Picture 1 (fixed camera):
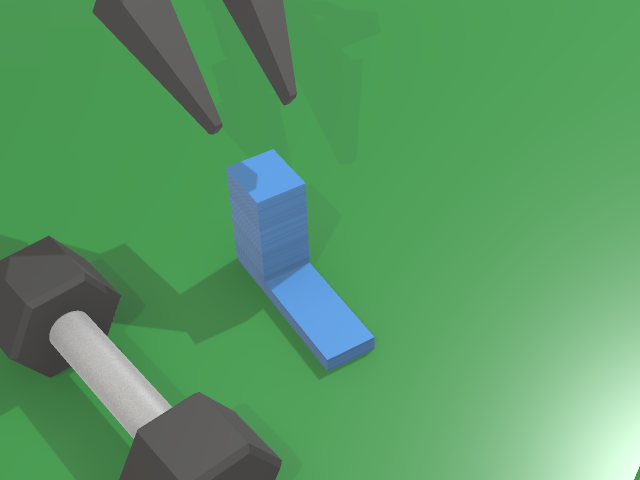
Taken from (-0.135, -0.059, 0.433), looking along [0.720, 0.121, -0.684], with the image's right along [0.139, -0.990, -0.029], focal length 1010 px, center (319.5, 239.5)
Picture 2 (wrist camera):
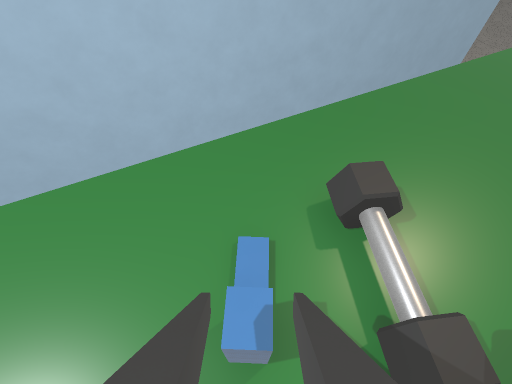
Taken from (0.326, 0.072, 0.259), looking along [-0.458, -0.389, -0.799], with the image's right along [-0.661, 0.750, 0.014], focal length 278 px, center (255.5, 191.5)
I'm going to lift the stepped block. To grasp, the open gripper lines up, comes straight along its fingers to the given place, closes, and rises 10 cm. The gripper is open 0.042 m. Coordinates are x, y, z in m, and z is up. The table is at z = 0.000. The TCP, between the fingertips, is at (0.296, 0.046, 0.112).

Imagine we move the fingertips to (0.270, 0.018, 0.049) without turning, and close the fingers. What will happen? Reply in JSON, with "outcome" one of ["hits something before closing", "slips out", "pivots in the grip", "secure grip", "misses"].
{"outcome": "secure grip"}

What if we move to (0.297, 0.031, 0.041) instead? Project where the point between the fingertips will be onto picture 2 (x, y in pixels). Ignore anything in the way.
(235, 318)

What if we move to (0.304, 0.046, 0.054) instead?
(243, 337)

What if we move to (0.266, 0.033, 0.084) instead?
(267, 266)

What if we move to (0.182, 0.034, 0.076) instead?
(333, 197)

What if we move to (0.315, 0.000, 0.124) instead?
(161, 263)

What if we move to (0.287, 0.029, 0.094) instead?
(240, 281)

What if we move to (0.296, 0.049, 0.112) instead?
(257, 308)

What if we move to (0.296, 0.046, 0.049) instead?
(251, 329)
